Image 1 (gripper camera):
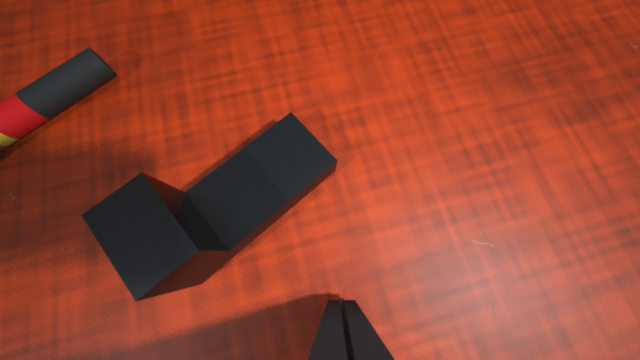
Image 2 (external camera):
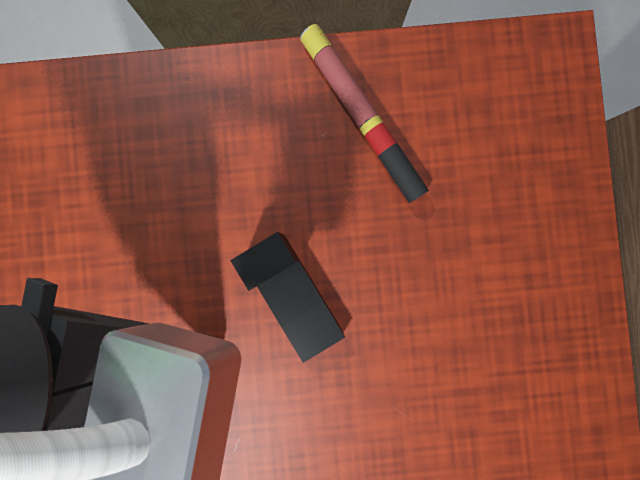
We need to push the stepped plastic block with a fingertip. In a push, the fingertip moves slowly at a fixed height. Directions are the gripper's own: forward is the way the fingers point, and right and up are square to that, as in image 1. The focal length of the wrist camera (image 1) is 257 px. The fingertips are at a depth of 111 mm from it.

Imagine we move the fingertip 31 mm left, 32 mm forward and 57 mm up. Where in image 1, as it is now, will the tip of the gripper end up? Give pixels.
[276, 164]

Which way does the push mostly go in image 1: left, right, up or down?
up

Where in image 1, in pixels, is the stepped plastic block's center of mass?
[224, 206]

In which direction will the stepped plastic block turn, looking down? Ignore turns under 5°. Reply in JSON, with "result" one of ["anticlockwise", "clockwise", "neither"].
{"result": "anticlockwise"}

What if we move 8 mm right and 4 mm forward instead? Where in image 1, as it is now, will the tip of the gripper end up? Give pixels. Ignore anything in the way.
[358, 301]

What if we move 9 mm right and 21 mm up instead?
[362, 265]

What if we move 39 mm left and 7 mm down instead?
[251, 321]
